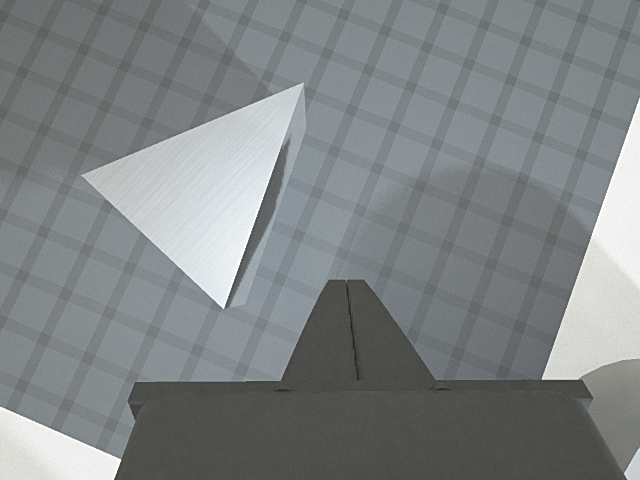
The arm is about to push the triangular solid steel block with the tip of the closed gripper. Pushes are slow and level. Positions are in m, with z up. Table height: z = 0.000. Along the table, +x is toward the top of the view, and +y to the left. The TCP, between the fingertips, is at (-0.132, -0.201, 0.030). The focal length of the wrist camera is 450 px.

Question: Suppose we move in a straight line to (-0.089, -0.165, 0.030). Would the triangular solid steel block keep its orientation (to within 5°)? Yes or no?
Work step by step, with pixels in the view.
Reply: The push goes from (345, 286) to (238, 157).
In the view, it goes mostly up.
The center of mass is at (218, 199). Projected to the push's height, it's at (212, 194).
The push's line passes right of the center of mass.
Pushing up, right of the center of mass, turns it counterclockwise.
Answer: No

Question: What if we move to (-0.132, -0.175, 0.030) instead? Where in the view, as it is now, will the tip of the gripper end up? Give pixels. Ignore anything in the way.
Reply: (265, 286)

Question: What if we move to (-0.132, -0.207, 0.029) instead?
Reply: (361, 286)

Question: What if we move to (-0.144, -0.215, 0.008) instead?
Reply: (377, 318)

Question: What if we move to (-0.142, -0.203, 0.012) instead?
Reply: (346, 311)
